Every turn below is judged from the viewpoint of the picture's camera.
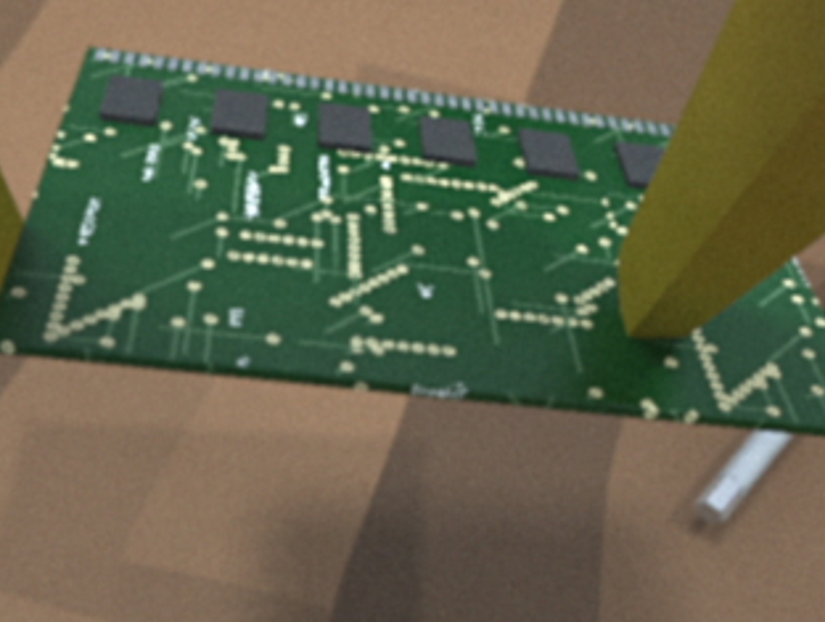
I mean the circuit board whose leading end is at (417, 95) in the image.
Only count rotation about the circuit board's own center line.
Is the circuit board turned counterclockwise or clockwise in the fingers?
Clockwise
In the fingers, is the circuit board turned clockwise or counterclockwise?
Clockwise
